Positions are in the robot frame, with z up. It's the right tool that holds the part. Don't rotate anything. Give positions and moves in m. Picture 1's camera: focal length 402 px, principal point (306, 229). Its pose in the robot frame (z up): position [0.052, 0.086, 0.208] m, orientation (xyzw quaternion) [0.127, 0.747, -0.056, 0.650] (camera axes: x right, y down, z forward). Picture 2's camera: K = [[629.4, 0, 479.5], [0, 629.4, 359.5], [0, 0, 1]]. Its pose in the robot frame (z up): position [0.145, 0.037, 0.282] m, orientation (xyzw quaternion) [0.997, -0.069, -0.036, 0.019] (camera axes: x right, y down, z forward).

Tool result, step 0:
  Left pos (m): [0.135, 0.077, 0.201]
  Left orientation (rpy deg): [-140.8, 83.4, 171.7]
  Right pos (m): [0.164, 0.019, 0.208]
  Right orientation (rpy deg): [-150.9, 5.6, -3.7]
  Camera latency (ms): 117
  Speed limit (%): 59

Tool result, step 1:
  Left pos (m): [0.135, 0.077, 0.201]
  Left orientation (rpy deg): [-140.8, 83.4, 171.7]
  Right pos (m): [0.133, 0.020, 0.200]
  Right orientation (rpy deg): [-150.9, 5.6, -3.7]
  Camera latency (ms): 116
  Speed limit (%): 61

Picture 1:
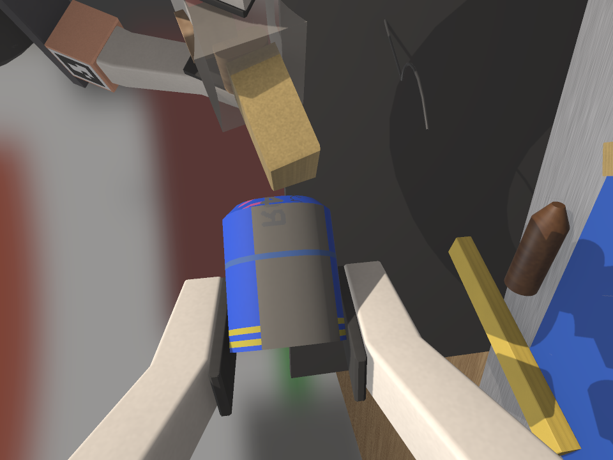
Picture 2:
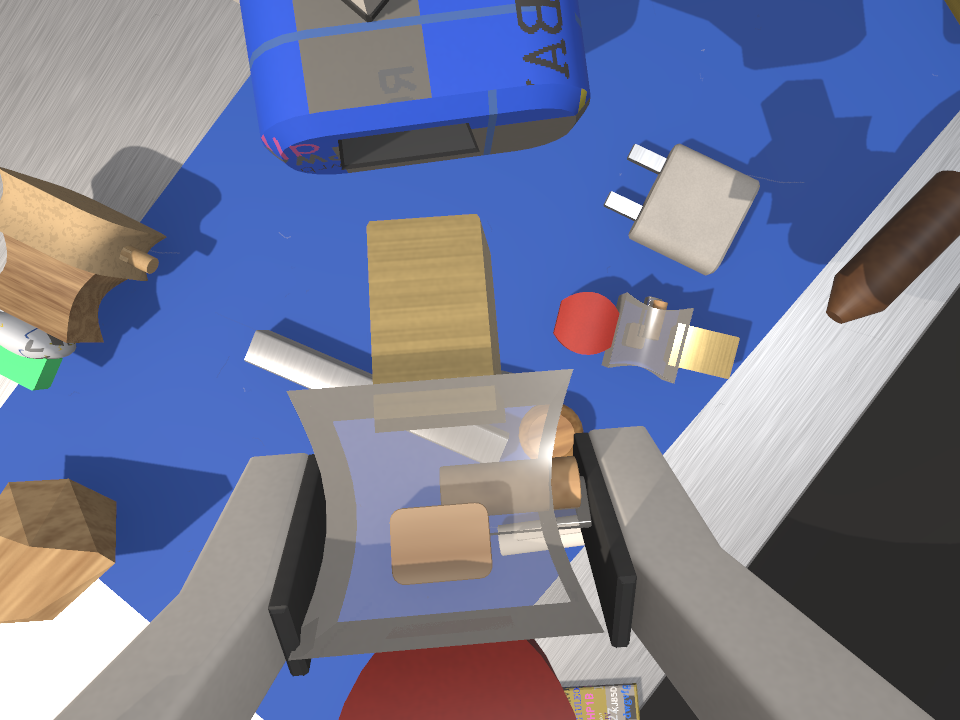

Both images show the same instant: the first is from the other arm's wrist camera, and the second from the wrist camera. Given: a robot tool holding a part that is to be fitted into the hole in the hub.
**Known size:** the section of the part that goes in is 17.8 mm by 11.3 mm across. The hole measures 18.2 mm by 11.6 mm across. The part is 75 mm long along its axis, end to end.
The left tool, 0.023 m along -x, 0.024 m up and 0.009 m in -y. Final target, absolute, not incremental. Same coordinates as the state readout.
[0.112, 0.068, 0.225]

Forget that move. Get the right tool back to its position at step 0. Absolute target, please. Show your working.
Now at [0.133, 0.020, 0.200]
Move by [0.031, -0.001, 0.008]
x: 0.133 + 0.031 = 0.164
y: 0.020 - 0.001 = 0.019
z: 0.200 + 0.008 = 0.208
=> [0.164, 0.019, 0.208]
